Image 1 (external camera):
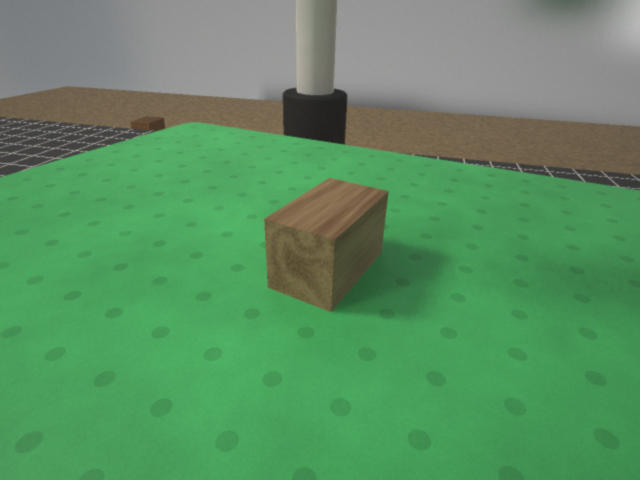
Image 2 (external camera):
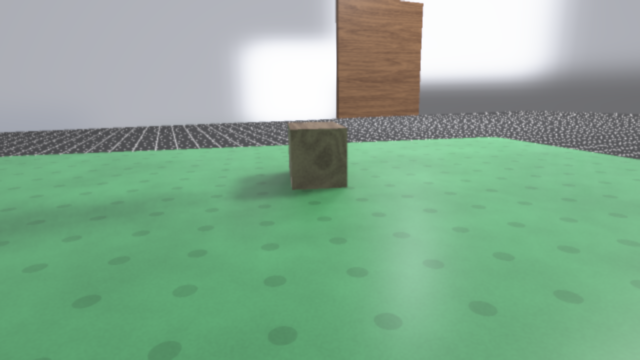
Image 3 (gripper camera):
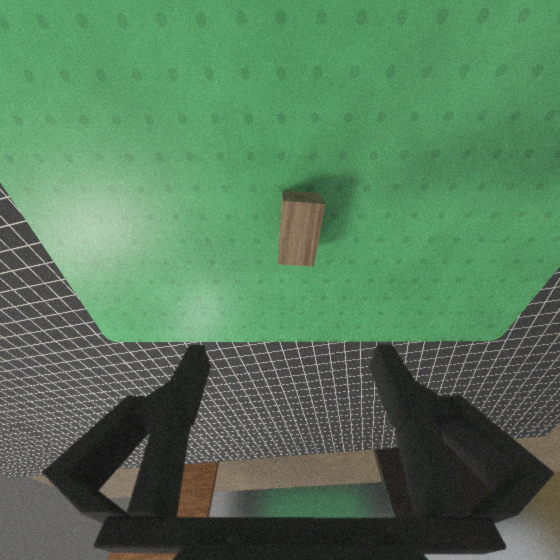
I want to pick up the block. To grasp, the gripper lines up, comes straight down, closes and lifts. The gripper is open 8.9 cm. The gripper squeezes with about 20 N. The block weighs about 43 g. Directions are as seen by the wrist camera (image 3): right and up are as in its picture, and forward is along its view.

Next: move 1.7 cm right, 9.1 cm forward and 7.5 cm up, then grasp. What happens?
It's held firmly, and lifts cleanly.

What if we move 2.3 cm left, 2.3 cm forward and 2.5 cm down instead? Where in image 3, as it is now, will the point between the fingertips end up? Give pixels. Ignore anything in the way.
[252, 382]

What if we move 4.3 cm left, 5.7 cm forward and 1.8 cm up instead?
[233, 308]
